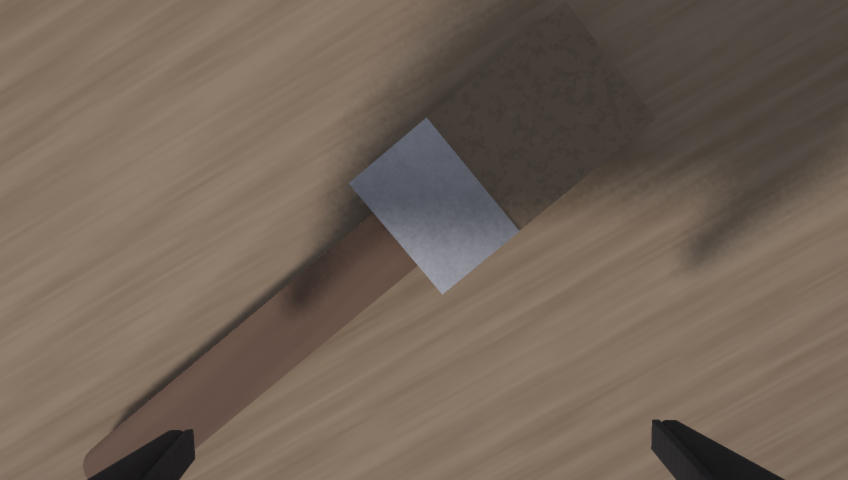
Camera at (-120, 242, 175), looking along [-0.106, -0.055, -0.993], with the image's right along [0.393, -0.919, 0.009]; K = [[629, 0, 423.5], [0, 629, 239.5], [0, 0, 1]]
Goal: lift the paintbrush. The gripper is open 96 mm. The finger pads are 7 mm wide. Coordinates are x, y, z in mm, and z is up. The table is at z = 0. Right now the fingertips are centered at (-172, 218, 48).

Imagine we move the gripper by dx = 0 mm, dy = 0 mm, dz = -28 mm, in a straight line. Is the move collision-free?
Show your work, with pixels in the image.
Path of the gripper's tip: (423, 438) to (422, 391)
Height above the table: 48 mm to 21 mm
Nothing is in the way.
Answer: Yes.

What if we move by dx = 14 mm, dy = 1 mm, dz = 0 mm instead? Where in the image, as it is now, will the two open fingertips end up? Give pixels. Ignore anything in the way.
(213, 381) and (674, 372)
